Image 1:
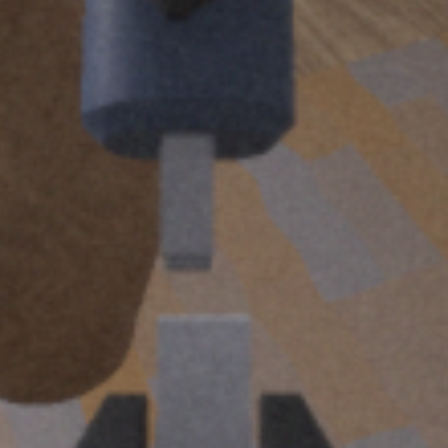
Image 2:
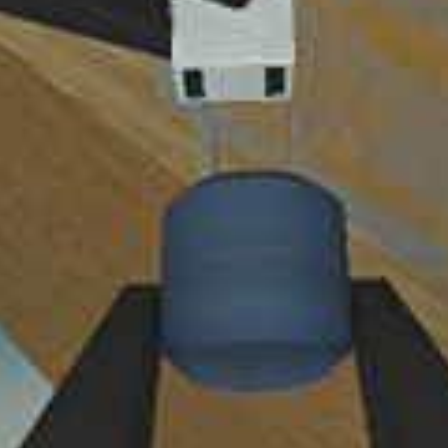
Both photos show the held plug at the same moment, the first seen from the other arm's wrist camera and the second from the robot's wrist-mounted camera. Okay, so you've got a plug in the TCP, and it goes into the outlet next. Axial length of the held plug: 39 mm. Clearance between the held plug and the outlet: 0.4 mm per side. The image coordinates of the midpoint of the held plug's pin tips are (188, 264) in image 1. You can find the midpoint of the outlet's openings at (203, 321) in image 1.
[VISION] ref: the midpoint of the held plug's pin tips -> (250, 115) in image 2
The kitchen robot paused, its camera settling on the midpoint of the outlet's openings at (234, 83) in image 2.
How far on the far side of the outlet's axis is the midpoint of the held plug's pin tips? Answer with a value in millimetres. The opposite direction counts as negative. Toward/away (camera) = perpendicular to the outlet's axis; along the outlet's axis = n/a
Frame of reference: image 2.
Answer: -2

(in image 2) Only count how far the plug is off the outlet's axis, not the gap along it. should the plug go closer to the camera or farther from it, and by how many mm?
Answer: farther from the camera, 2 mm

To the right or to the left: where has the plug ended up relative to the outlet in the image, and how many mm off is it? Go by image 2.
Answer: To the right, 2 mm

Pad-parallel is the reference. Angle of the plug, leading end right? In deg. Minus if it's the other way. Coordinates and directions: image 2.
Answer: 0.0
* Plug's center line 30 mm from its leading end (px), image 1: (188, 39)
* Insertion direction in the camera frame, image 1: [0.00, 0.97, -0.25]
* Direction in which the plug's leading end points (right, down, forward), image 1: [0.00, 0.97, -0.25]
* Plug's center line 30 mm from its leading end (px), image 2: (255, 302)
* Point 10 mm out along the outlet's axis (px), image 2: (235, 138)
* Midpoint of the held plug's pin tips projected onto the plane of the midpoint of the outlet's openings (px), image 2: (249, 75)
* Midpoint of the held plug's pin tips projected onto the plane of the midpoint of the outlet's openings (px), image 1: (188, 322)

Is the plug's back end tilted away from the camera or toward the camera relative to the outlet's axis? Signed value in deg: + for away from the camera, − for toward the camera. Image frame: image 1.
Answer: 0.0
